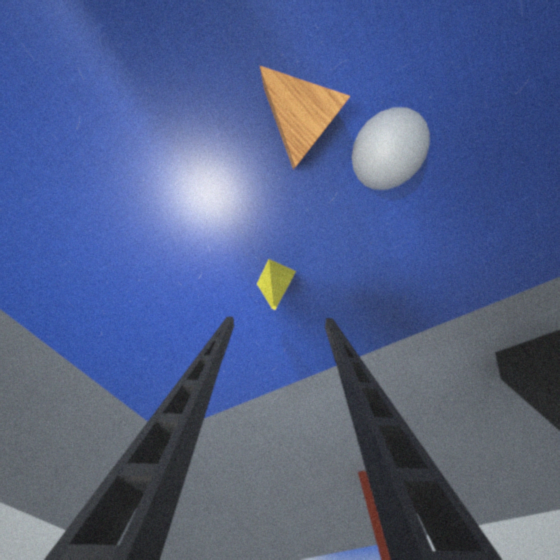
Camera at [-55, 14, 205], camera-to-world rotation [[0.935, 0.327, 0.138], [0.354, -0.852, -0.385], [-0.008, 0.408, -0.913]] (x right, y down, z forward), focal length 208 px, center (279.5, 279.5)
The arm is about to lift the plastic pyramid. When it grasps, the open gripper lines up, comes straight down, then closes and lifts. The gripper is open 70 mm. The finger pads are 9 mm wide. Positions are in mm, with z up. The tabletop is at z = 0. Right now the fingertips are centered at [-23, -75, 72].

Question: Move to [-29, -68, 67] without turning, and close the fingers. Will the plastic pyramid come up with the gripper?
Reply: No.

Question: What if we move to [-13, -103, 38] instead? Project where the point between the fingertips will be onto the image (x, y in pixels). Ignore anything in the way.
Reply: [278, 326]

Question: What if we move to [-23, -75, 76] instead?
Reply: [279, 325]

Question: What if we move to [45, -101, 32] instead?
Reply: [331, 337]

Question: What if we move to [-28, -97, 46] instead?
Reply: [265, 321]

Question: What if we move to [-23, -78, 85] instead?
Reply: [278, 335]

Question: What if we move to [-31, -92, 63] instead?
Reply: [262, 328]

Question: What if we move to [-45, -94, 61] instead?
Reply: [246, 323]

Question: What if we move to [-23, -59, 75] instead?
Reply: [287, 307]
